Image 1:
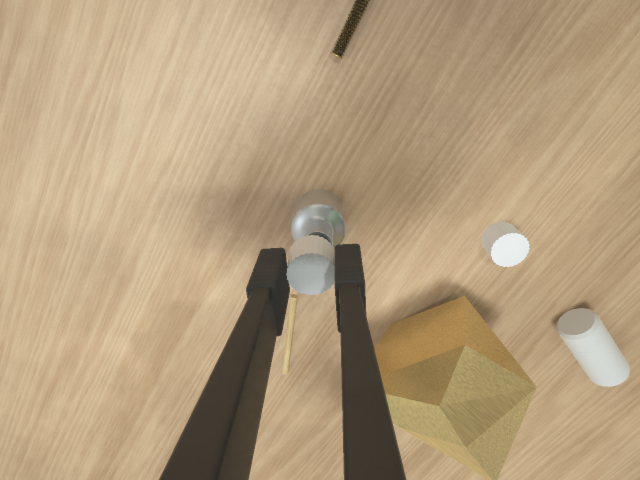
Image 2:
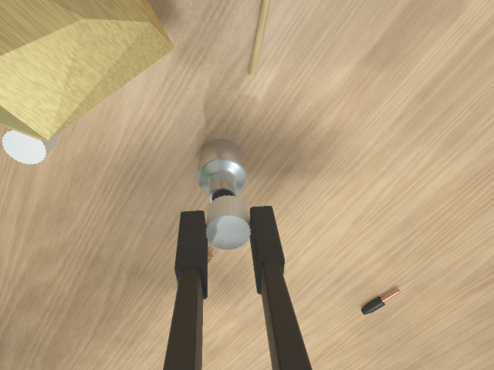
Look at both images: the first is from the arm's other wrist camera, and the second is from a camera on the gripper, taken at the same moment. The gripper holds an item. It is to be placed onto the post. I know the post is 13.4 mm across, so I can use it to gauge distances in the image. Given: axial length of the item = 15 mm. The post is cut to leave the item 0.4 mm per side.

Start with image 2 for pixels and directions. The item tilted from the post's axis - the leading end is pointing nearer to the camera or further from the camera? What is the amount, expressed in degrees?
Further, 3 degrees
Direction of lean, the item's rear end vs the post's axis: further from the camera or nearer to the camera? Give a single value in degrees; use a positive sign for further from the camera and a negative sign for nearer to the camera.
-3
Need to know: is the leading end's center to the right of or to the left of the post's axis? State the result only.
Right
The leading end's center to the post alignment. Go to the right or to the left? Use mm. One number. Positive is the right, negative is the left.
-2
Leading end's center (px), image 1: (312, 255)
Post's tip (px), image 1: (317, 245)
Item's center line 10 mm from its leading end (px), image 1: (311, 268)
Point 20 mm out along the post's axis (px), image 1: (316, 267)
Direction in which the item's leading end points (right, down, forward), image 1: [-0.02, -0.47, 0.88]
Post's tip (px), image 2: (222, 198)
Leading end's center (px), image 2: (227, 212)
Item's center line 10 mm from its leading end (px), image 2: (228, 226)
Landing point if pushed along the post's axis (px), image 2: (227, 199)
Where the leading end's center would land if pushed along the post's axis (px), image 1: (312, 244)
